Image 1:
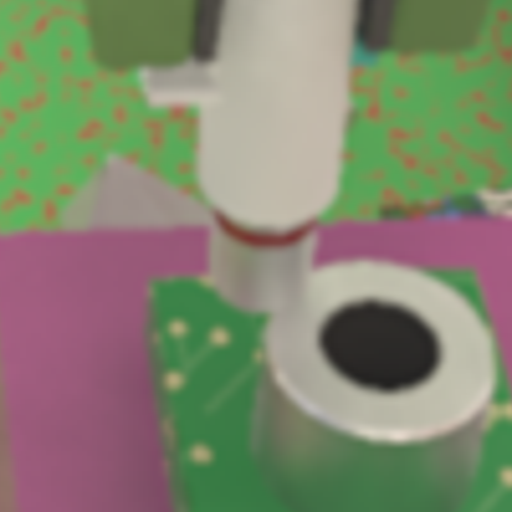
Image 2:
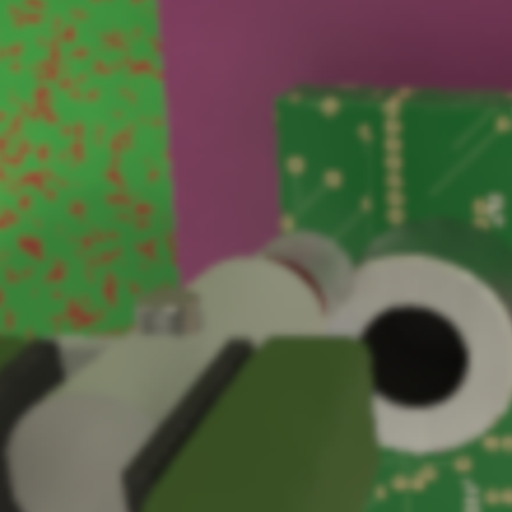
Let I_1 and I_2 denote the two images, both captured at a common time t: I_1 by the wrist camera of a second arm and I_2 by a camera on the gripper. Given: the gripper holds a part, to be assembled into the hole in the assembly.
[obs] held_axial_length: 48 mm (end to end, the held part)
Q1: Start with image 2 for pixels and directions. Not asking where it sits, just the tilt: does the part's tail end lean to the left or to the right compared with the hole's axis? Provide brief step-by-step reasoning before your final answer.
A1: Tip at (308, 275)
30 mm back along its center line: (192, 384)
If it were straight, that would be at (205, 379)
The difference has a component of 13.0 px to the left
At about 11.24 px/mm, that's 13.0 / 11.24 = 1.2 mm
Its tail end leans asin(1.2 / 30) = 2° that way, so its tip points to the right
So: Left
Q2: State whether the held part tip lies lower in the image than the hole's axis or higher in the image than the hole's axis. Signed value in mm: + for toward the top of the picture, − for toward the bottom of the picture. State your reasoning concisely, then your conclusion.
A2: Tip at (308, 275), hole at (412, 357)
Gap along the axis ≈ 0.6 mm
Pushed straight in, it lands at (310, 274)
Its miss has a component of 83.4 px toward the top of the picture
Scale that way ≈ 8.68 px/mm
Offset = 83.4 / 8.68 = 9.6 mm
So: 9.6
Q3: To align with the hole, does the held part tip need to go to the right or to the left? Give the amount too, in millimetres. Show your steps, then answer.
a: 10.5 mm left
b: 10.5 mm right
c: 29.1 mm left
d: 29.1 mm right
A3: Tip at (308, 275), hole at (412, 357)
Gap along the axis ≈ 0.6 mm
Pushed straight in, it lands at (310, 274)
Its miss has a component of 95.8 px to the left
Scale that way ≈ 9.16 px/mm
Offset = 95.8 / 9.16 = 10.5 mm
So: b
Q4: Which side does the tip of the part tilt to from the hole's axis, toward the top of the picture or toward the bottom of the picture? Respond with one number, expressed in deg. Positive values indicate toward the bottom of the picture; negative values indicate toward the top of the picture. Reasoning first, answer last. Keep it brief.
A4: Tip at (308, 275)
30 mm back along its center line: (192, 384)
If it were straight, that would be at (205, 379)
The difference has a component of 5.8 px toward the bottom of the picture
At about 10.56 px/mm, that's 5.8 / 10.56 = 0.5 mm
Its tail end leans asin(0.5 / 30) = 1° that way, so its tip points toward the top of the picture
So: -1
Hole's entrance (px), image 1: (380, 344)
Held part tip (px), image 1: (259, 276)
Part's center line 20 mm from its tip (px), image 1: (270, 138)
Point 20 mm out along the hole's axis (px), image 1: (403, 203)
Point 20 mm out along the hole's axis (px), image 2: (363, 431)
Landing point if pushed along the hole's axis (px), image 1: (259, 279)
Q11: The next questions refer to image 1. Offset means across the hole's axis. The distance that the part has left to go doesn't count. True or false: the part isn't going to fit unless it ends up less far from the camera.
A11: True
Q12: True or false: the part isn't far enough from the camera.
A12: False
